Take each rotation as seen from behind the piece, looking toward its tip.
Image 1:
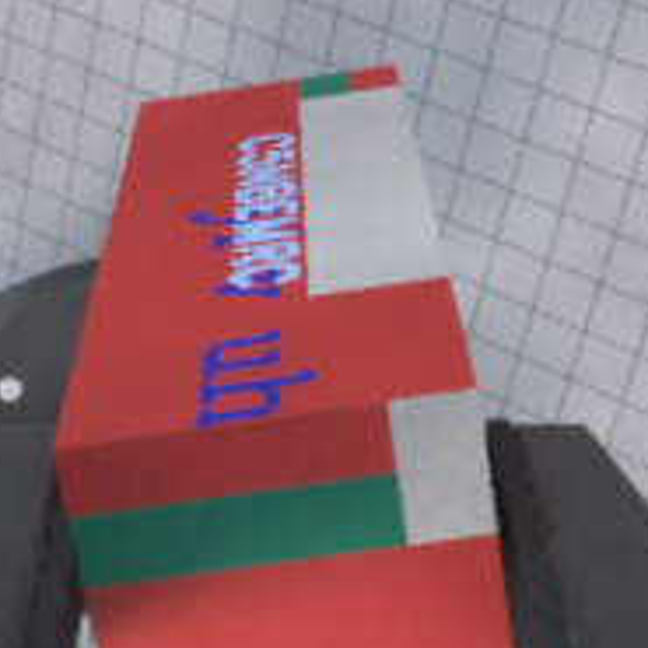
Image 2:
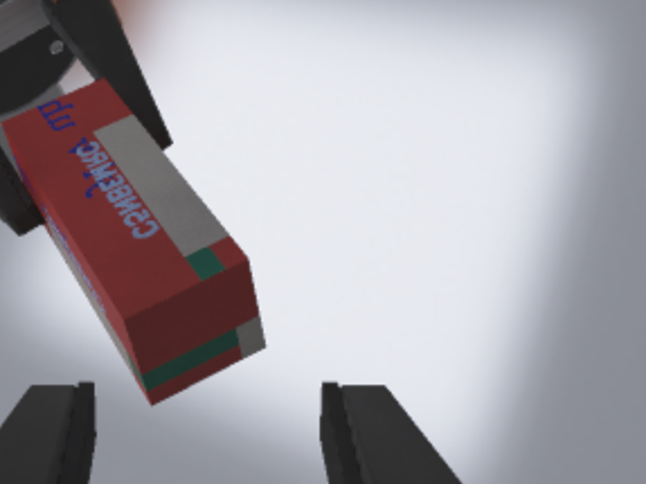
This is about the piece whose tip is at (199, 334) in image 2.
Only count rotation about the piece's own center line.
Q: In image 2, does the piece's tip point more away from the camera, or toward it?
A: Toward
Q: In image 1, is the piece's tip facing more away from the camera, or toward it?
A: Away
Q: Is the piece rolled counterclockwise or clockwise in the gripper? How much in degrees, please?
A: Counterclockwise, 9°
